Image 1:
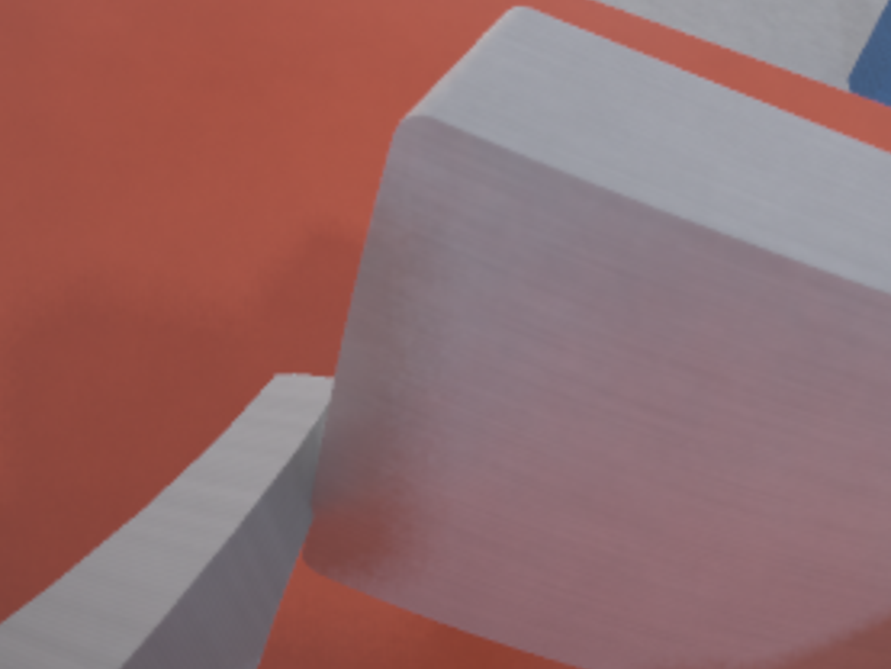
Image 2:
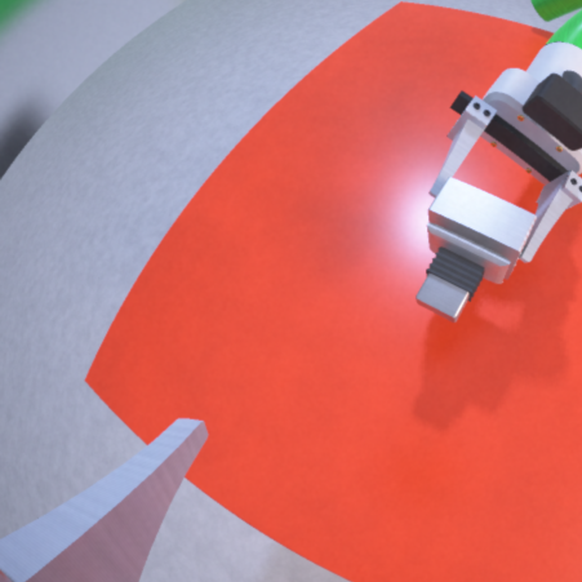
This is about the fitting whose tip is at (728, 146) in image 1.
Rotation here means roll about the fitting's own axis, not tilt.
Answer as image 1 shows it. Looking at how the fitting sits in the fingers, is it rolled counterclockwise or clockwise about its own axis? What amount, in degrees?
23.1° clockwise

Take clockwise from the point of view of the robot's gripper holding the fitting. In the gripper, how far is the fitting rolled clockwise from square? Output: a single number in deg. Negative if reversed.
23.1

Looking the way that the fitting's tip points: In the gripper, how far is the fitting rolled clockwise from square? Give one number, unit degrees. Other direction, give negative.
23.1
